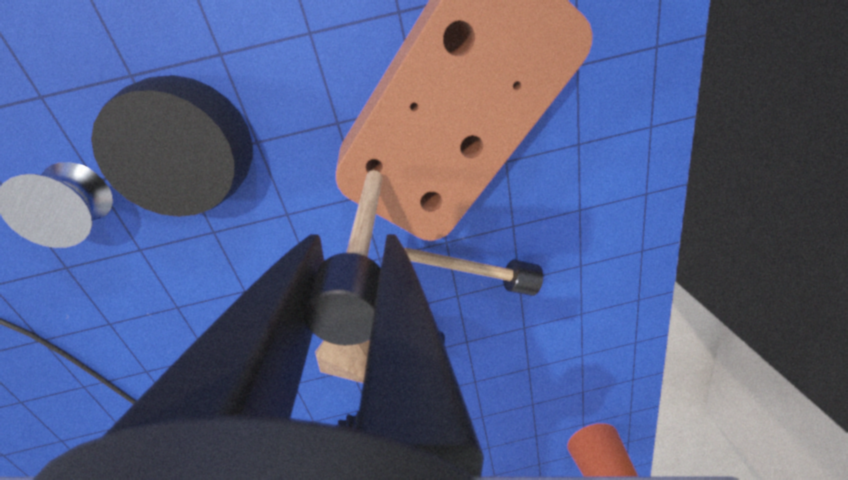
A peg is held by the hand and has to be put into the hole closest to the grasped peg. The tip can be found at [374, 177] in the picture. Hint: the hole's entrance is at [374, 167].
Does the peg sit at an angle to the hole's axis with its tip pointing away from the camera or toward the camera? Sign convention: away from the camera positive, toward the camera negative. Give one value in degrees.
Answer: -5
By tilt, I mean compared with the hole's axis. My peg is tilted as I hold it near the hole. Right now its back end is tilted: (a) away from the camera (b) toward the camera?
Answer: a
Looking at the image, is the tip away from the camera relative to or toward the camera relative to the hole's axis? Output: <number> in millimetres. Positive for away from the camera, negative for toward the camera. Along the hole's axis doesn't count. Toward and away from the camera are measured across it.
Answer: +1.6
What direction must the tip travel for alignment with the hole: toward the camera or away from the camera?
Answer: toward
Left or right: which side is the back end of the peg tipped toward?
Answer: Left
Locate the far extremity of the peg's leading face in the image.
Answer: [374, 183]
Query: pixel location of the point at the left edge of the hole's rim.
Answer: [365, 167]
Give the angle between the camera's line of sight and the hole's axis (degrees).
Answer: 19 deg
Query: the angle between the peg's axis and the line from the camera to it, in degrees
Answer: 26 deg
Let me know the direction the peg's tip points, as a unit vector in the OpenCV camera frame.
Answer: [0.00, -0.56, 0.83]
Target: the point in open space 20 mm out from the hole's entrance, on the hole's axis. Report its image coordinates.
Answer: [375, 186]
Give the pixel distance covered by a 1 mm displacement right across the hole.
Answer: 2.6
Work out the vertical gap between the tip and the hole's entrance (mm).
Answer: 6.7 mm
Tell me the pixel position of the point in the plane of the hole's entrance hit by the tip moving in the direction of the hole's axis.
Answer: [374, 171]
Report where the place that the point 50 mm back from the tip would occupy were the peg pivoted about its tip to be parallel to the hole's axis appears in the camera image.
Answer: [378, 241]
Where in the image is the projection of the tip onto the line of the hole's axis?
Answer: [374, 173]
